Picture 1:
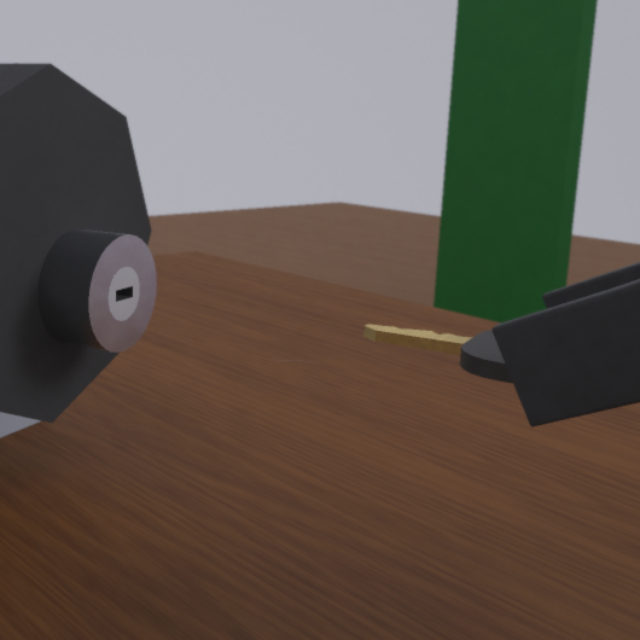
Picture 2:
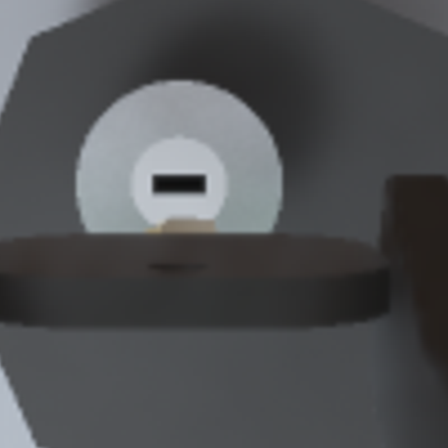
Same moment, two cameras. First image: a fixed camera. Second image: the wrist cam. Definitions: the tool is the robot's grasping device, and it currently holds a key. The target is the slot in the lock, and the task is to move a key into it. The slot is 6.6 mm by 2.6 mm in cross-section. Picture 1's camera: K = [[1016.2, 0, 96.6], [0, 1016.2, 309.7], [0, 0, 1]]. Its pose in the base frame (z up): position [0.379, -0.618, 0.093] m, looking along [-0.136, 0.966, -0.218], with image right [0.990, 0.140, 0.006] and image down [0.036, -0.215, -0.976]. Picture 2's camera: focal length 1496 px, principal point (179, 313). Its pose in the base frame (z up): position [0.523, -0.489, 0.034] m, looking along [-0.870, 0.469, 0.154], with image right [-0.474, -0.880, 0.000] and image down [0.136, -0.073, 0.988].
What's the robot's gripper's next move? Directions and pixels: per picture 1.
It's lined up and straight, so guide it straight in.
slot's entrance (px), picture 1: (124, 293)
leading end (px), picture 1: (366, 330)
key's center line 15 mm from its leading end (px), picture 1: (445, 342)
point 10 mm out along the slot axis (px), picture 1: (162, 299)
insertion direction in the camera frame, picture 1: [-0.81, -0.13, 0.58]
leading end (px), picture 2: (179, 229)
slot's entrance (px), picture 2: (179, 185)
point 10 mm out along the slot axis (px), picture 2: (179, 190)
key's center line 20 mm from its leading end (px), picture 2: (179, 253)
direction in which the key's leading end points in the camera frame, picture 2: [0.00, -0.15, 0.99]
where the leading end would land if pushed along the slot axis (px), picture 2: (179, 185)
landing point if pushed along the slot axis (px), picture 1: (124, 293)
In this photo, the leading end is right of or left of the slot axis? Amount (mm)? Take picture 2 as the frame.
0.0 mm
